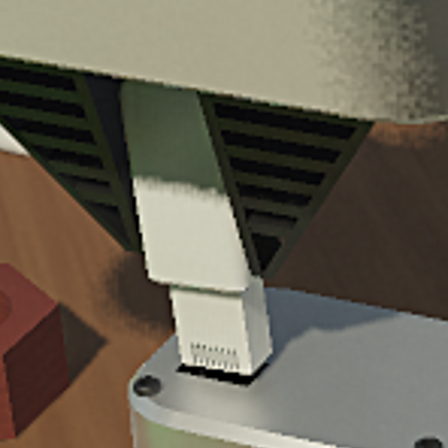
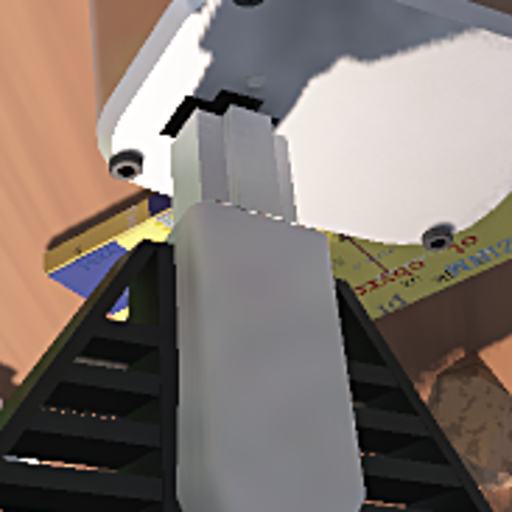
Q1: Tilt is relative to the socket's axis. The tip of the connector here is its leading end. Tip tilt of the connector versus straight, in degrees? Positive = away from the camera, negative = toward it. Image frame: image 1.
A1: -1.8°
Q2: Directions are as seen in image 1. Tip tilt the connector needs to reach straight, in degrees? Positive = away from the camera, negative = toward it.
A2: +1.8°
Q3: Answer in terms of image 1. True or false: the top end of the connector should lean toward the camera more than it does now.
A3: True
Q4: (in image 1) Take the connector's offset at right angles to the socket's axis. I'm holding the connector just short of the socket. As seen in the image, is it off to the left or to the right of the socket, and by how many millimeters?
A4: To the right, 0.8 mm
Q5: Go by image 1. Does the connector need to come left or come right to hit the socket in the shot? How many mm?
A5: Left, 0.8 mm
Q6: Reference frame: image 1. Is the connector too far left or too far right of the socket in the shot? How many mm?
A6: Right, 0.8 mm
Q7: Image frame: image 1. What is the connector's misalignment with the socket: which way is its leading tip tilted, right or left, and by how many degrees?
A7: Right, 3.0 degrees
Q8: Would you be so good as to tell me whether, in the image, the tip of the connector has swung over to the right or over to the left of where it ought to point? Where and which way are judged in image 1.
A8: It has swung 3.0° over to the right.
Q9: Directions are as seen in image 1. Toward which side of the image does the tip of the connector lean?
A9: Right
